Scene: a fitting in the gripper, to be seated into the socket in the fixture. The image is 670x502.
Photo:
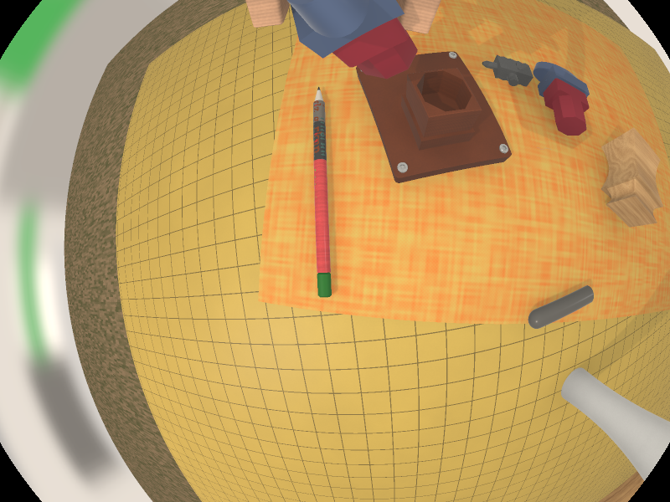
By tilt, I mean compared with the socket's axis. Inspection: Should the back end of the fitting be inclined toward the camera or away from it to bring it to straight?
The back end should be inclined 11° away from the camera.

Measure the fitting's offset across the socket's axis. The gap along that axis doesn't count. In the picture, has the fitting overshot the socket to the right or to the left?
It has overshot to the left.

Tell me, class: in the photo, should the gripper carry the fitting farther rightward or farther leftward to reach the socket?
It should carry it farther rightward.

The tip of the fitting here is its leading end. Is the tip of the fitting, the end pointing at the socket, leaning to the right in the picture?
Yes
